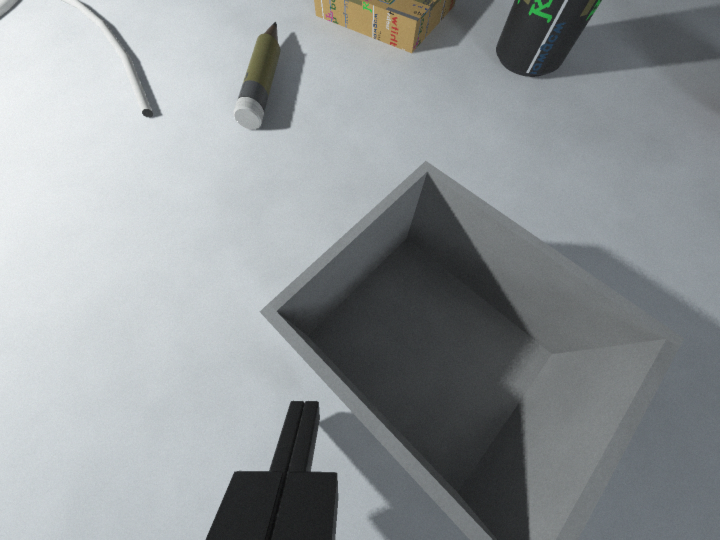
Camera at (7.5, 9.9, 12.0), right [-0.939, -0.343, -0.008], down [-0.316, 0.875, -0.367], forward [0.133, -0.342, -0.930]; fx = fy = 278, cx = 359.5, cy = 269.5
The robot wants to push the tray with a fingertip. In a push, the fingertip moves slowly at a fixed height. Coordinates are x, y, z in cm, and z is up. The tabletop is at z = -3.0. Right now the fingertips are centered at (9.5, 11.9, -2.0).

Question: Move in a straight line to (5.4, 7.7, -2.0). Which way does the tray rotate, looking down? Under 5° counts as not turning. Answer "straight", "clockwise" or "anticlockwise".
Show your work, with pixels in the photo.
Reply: The push goes from (305, 408) to (419, 350).
In the photo, it goes mostly right.
The center of mass is at (438, 339). Projected to the push's height, it's at (431, 343).
The push's line passes through the center of mass.
Pushing right, through the center of mass, slides it with almost no turn.
Answer: straight
